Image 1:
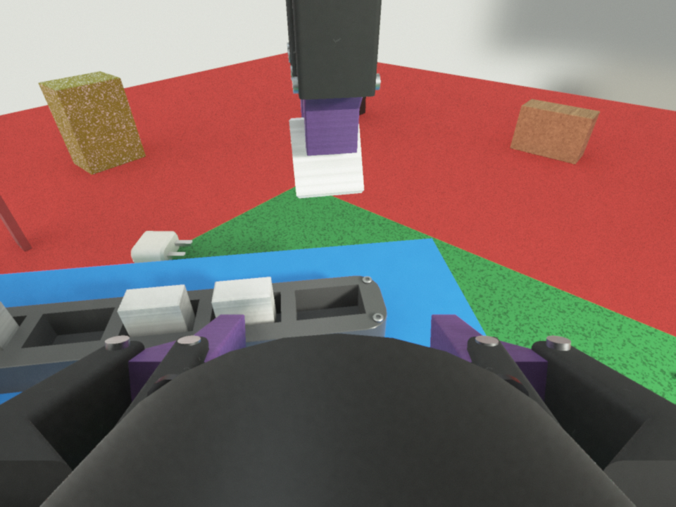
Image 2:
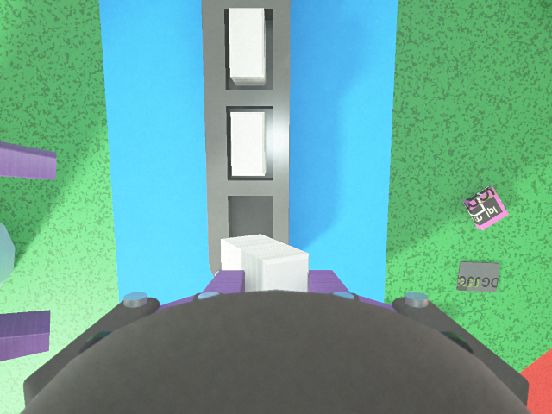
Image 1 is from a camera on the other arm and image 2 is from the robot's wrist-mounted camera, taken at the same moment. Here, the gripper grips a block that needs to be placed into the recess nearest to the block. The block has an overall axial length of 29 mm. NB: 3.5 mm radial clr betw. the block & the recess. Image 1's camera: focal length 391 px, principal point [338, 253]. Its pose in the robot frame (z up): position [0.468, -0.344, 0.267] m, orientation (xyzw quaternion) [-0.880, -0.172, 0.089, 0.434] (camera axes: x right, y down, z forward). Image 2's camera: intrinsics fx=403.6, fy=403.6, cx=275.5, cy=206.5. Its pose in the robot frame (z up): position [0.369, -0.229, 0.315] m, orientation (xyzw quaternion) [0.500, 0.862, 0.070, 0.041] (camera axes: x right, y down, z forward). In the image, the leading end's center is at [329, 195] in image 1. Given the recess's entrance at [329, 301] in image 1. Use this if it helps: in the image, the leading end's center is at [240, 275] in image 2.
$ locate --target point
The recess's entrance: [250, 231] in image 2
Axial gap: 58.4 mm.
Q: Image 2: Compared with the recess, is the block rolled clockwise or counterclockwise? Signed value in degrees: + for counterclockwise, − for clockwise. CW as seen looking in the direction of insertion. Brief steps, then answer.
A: Across its leading end, its midline runs from [240, 238] to [241, 311]
Matched to the recess, that would run from [240, 238] to [241, 311]
So it's rolled about 0°
Answer: 0

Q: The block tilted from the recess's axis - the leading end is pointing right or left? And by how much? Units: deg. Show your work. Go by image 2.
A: Leading end at [240, 275]
10 mm back along its center line: [254, 284]
If it were straight, that would be at [237, 286]
The difference has a component of 16.4 px right
At about 3.36 px/mm, that's 16.4 / 3.36 = 4.9 mm
Its tail end leans asin(4.9 / 10) = 29° that way, so its leading end points left
Answer: 29° left

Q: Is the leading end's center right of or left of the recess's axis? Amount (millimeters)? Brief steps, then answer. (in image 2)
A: Leading end at [240, 275], recess at [250, 231]
Gap along the axis ≈ 58.4 mm
Pushed straight in, it lands at [251, 233]
Its miss has a component of 0.8 px right
Scale that way ≈ 2.16 px/mm
Offset = 0.8 / 2.16 = 0.4 mm
Answer: 0.4 mm right

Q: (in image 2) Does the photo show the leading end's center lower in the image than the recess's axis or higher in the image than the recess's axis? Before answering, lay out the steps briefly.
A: Leading end at [240, 275], recess at [250, 231]
Gap along the axis ≈ 58.4 mm
Pushed straight in, it lands at [251, 233]
Its miss has a component of 2.9 px down in the image
Scale that way ≈ 2.11 px/mm
Offset = 2.9 / 2.11 = 1.4 mm
Answer: Lower
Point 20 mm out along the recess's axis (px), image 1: [328, 270]
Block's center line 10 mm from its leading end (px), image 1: [327, 170]
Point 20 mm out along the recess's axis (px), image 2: [247, 241]
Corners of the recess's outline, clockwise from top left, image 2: [227, 195], [273, 195], [273, 265], [229, 265]
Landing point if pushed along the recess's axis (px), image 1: [331, 300]
